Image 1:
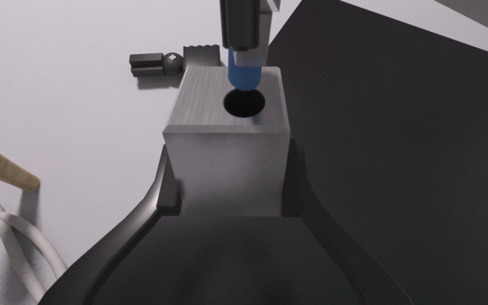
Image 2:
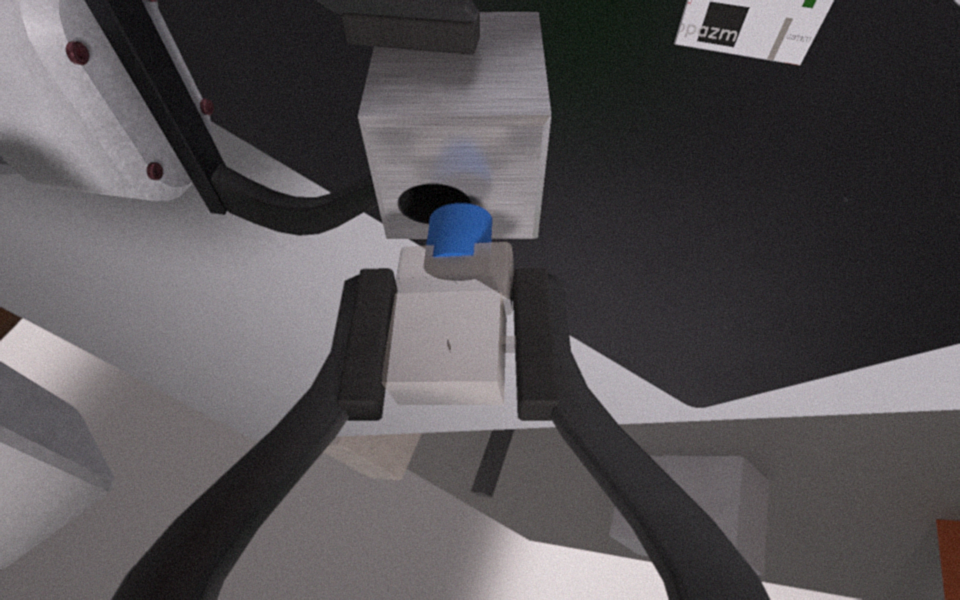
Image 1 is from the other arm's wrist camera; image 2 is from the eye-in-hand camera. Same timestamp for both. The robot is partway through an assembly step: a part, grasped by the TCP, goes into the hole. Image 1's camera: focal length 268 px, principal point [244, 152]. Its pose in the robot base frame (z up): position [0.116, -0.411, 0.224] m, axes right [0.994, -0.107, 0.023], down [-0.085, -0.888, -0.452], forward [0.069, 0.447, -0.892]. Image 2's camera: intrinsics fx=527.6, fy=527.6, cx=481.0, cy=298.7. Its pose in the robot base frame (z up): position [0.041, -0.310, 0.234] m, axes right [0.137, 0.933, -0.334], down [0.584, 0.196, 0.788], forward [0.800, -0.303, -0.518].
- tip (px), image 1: [244, 78]
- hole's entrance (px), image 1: [244, 101]
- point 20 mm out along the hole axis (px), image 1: [243, 33]
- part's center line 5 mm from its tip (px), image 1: [245, 63]
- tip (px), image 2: [461, 218]
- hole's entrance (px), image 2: [434, 205]
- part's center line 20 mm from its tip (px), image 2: [453, 293]
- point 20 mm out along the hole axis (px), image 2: [429, 273]
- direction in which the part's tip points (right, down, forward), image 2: [0.05, -0.85, 0.53]
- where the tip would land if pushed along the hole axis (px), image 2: [461, 204]
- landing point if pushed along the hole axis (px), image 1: [244, 90]

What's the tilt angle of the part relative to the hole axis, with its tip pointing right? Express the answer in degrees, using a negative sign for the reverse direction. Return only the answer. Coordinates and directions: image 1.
-4

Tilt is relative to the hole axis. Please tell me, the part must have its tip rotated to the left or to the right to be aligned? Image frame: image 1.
To the right.

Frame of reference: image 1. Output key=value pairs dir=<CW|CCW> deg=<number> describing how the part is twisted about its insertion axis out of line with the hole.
dir=CCW deg=7

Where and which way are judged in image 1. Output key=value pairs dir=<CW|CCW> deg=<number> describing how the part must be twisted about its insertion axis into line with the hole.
dir=CW deg=7

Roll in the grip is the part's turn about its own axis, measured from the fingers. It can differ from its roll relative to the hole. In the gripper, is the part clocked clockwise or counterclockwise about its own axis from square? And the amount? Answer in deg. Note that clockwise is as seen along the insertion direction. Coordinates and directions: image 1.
8° counterclockwise

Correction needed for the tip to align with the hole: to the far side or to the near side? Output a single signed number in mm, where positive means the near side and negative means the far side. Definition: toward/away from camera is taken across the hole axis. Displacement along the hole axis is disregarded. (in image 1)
6.2

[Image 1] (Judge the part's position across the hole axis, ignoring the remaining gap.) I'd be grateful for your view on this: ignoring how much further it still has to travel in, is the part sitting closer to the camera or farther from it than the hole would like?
farther

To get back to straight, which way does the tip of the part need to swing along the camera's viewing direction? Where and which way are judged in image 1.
Toward the camera

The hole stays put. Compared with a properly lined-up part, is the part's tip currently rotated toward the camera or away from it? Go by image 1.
The tip is rotated 3° away from the camera.

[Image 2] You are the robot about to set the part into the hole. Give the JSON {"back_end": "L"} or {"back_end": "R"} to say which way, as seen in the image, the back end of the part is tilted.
{"back_end": "L"}

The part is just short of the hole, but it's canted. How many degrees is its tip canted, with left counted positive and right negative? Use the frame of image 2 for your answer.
-2°
